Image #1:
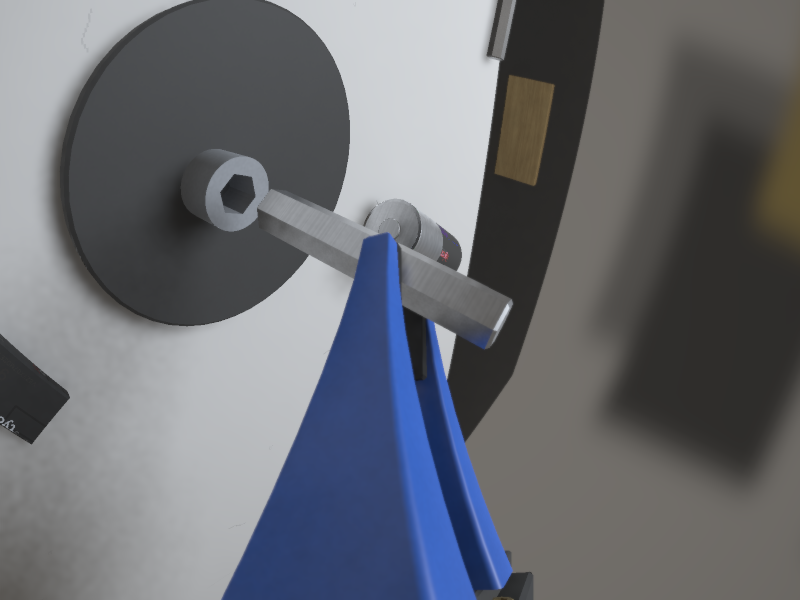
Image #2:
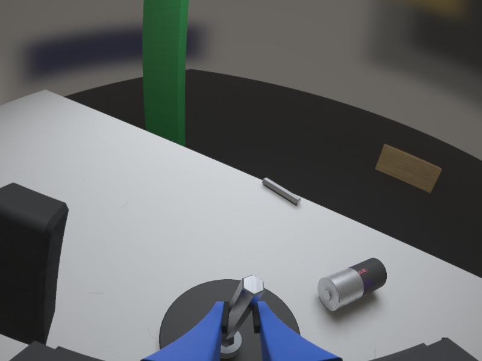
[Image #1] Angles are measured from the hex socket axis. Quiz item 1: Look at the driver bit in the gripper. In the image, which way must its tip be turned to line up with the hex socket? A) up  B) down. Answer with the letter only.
B
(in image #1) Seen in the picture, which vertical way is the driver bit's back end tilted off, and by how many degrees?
Down, 3°
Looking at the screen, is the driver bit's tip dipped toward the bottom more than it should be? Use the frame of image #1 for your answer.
No
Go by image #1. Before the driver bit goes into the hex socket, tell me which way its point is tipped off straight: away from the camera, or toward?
Toward
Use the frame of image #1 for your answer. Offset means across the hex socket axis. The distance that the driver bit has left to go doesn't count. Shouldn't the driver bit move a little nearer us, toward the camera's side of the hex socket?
No
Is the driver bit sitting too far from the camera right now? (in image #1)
No
